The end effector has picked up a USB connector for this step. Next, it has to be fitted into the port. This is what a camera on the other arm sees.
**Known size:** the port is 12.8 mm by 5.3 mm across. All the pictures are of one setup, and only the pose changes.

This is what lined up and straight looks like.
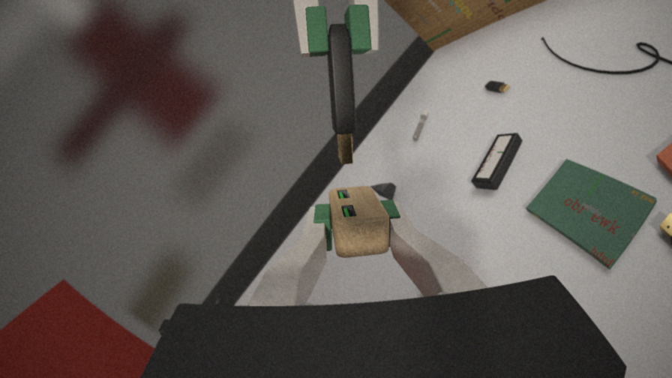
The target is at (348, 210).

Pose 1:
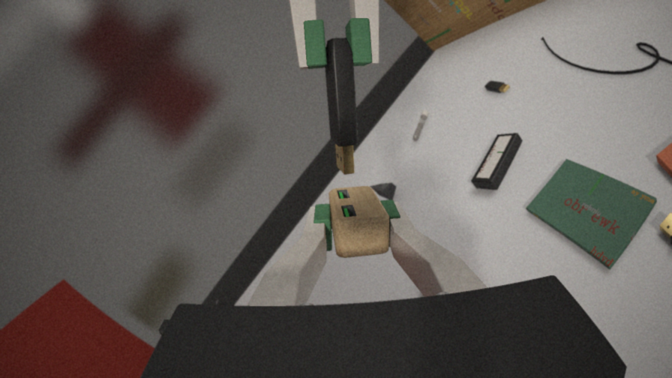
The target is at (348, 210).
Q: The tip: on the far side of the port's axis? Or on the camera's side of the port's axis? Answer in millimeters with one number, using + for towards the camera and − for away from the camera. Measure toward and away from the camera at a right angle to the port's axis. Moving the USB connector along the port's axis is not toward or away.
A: -3.9

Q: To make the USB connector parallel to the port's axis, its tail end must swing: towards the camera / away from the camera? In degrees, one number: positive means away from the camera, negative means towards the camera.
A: 3.2

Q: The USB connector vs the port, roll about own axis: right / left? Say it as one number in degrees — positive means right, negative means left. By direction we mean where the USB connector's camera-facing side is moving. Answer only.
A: 8.3

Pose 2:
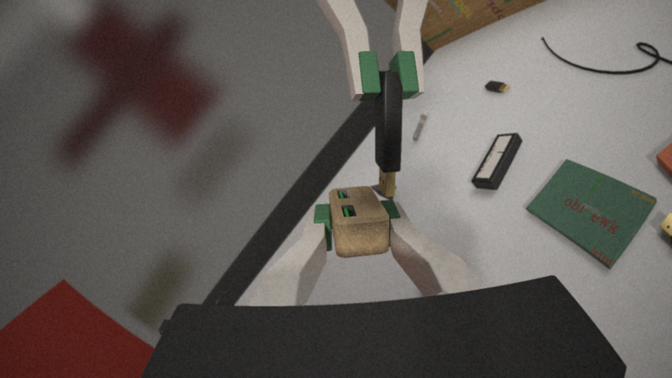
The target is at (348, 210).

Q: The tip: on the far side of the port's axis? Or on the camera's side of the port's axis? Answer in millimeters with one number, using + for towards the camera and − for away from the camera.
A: -12.5

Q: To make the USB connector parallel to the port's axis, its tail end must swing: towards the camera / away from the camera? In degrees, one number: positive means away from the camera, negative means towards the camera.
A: 4.7

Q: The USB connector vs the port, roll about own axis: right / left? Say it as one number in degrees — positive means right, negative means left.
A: 1.6

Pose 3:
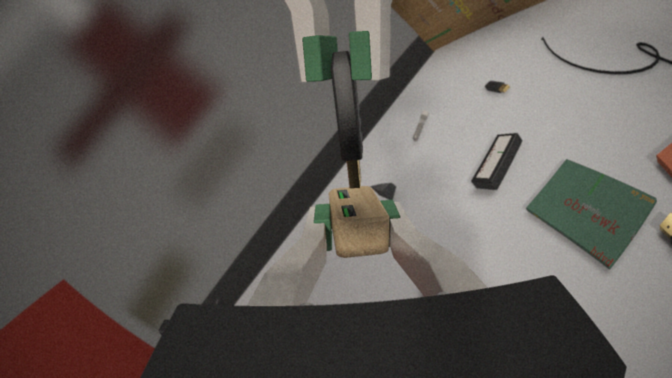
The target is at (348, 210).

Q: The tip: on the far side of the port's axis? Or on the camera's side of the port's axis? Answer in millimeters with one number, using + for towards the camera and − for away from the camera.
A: -2.1

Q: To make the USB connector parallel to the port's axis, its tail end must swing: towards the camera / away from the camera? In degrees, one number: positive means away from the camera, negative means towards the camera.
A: 3.6

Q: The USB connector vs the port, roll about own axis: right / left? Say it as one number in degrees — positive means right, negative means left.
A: -11.1

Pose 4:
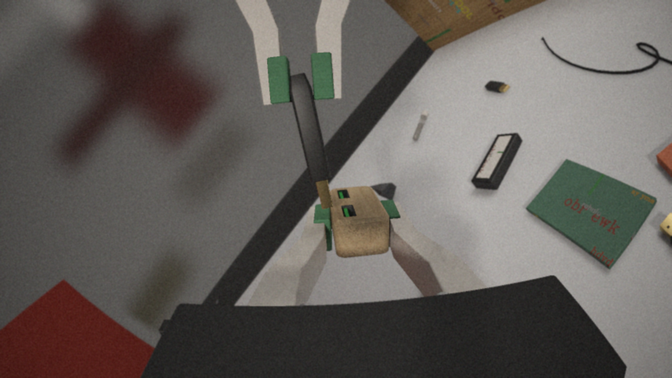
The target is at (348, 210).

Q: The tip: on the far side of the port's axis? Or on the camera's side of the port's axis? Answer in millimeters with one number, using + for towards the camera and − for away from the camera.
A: 0.5

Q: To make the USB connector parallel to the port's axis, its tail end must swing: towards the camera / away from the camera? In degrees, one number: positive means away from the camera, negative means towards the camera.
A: 0.0

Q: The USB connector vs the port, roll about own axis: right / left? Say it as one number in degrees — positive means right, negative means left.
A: 0.0
